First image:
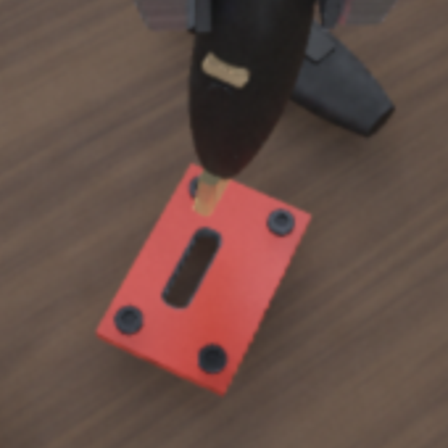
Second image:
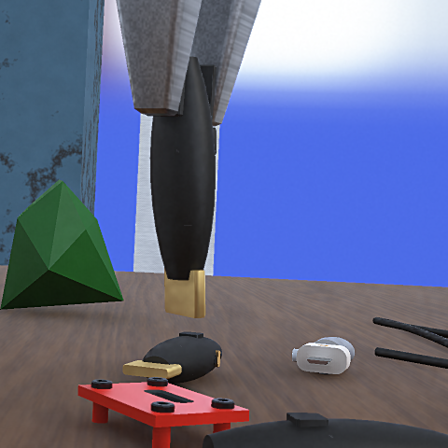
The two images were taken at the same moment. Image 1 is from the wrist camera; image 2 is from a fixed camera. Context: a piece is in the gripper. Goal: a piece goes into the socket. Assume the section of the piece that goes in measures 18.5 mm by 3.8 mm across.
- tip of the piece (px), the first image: (219, 180)
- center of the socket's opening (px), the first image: (192, 267)
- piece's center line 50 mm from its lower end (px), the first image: (254, 29)
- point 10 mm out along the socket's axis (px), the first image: (193, 248)
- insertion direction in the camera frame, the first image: [-0.03, 0.39, 0.92]
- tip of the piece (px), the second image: (184, 314)
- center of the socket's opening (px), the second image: (168, 396)
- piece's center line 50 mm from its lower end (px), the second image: (182, 145)
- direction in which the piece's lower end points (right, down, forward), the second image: [0.02, 1.00, 0.01]
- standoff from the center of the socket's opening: 25.8 mm
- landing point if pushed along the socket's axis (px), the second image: (180, 402)
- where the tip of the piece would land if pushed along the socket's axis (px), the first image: (215, 237)
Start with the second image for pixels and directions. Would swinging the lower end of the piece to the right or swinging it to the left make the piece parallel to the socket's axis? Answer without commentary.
left
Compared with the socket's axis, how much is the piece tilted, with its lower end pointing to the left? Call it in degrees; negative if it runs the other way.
-4
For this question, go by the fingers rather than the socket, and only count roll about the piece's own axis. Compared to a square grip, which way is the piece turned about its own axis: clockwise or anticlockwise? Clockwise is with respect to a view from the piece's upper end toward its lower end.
clockwise
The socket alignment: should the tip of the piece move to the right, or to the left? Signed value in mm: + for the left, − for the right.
3.8
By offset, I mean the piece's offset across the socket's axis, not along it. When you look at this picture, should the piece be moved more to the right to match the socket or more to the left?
left
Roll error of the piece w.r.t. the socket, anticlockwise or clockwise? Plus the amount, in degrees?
0 deg
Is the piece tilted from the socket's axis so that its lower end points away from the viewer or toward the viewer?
away
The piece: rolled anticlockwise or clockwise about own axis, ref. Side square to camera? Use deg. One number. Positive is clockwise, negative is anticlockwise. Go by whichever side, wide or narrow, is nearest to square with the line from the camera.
-32
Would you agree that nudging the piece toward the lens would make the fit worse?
Yes
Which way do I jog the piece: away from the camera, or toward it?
away
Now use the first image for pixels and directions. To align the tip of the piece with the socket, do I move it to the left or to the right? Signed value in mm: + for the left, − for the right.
4.8
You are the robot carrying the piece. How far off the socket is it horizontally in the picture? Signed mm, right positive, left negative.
+4.8 mm
